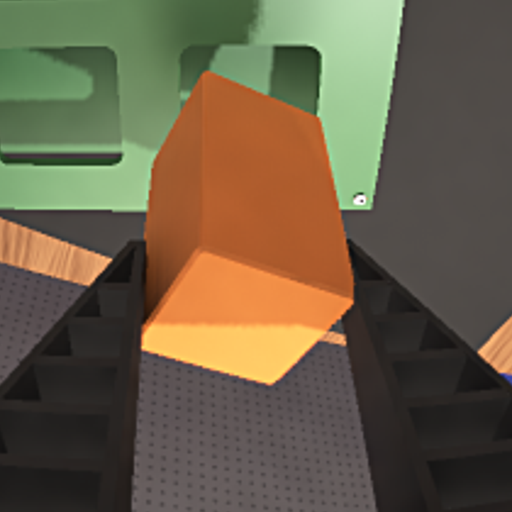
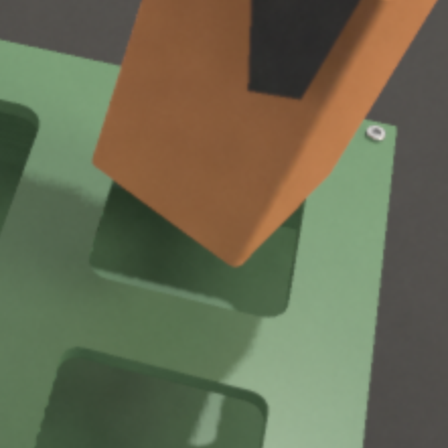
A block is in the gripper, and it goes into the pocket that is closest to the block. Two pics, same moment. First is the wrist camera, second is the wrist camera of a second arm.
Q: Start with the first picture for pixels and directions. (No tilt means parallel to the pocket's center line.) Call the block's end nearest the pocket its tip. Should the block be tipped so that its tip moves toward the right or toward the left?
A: Its tip should move toward the left.

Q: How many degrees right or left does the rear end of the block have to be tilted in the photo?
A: 2.1° right.

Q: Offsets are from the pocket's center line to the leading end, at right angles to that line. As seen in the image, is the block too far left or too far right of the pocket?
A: Too far left

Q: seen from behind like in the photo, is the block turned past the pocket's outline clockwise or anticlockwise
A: clockwise

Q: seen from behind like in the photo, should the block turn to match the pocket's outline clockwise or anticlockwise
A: anticlockwise

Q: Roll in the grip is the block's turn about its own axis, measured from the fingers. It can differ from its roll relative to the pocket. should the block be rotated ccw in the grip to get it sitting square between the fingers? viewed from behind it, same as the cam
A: yes

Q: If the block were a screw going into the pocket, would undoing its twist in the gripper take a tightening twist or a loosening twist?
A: It would take a loosening twist of 25.0 degrees.

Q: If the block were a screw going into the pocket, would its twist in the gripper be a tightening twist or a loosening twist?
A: It would be a tightening twist of 25.0 degrees.

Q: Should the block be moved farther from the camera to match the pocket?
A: Yes

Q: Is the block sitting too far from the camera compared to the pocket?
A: No

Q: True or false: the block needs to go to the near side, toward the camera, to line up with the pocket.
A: False

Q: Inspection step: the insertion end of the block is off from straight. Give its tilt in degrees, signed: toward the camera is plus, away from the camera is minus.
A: 5.2°

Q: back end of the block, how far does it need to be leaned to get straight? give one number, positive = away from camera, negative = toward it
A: -5.2°
